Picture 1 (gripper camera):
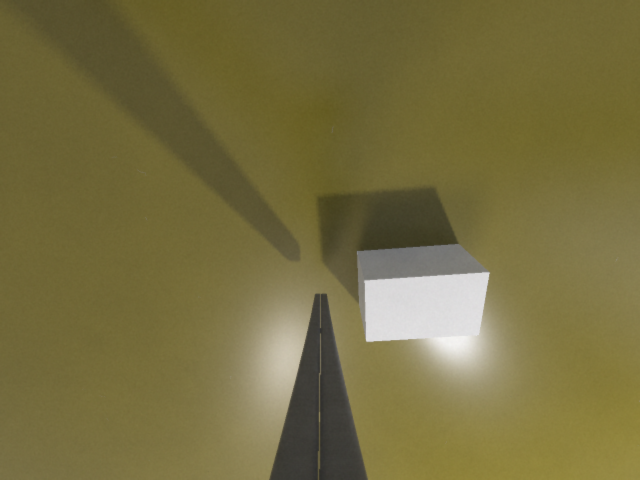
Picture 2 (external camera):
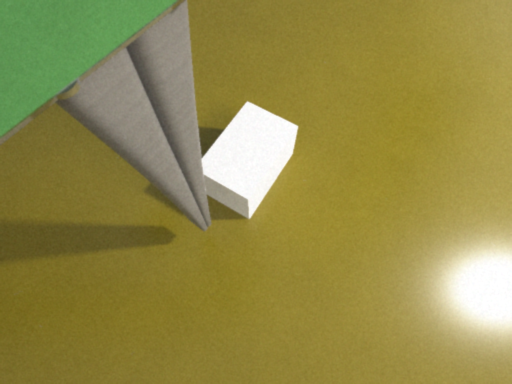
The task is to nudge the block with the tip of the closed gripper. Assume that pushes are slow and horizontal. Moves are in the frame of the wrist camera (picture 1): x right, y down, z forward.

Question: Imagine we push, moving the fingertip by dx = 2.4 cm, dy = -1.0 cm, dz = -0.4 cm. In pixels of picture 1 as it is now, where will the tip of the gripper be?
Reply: (369, 283)

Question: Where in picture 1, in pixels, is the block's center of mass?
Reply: (414, 290)

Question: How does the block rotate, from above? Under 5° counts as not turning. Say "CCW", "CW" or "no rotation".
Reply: CW

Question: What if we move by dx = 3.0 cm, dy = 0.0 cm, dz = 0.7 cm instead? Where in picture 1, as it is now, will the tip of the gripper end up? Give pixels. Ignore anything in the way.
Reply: (377, 297)

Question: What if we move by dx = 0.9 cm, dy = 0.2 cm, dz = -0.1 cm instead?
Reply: (338, 304)

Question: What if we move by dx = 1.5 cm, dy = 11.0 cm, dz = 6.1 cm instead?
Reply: (341, 434)

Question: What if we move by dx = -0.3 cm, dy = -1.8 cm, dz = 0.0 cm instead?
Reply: (314, 265)

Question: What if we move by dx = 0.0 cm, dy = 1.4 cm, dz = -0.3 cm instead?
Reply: (320, 329)
